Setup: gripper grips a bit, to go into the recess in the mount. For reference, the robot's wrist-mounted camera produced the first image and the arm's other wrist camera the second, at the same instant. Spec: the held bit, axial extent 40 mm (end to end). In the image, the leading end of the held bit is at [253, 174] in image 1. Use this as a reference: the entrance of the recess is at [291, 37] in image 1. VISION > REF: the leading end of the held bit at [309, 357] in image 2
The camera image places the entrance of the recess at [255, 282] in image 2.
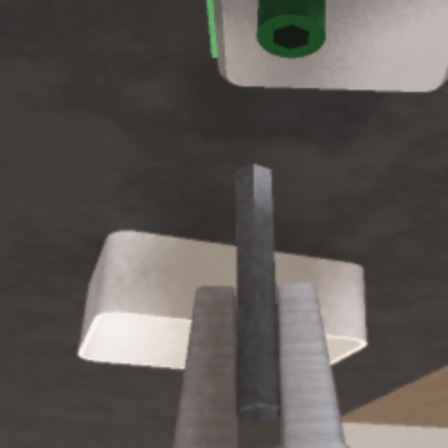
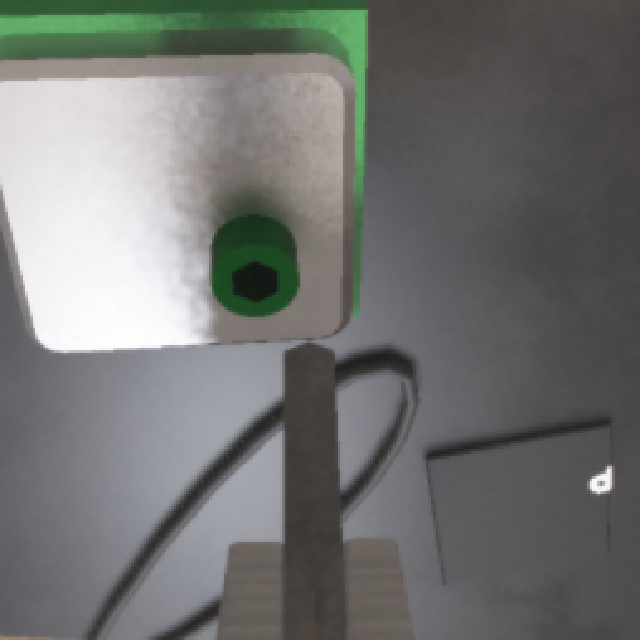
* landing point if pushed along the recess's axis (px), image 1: [258, 57]

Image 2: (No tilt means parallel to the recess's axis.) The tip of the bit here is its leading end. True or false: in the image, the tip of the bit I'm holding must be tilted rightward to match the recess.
False

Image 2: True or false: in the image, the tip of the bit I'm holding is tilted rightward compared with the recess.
True
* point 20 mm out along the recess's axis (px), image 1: [289, 136]
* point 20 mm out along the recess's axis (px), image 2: [260, 378]
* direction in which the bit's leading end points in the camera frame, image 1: [-0.06, -0.77, 0.64]
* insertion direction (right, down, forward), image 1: [0.01, -0.87, 0.49]
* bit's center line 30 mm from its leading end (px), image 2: [314, 601]
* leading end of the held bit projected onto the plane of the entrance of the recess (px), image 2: [296, 242]
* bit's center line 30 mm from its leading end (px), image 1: [257, 345]

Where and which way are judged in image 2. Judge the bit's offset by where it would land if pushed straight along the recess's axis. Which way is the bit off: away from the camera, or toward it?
toward

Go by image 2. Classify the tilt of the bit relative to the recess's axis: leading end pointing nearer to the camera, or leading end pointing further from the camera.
nearer

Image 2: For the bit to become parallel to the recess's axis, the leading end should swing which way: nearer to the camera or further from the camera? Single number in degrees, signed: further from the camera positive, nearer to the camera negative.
11

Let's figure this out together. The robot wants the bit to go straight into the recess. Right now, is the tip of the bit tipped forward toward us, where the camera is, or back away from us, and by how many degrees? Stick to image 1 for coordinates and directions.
Back away from us, 11 degrees.

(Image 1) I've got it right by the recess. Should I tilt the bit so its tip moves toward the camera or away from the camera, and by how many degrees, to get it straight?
Tip toward the camera, 11°
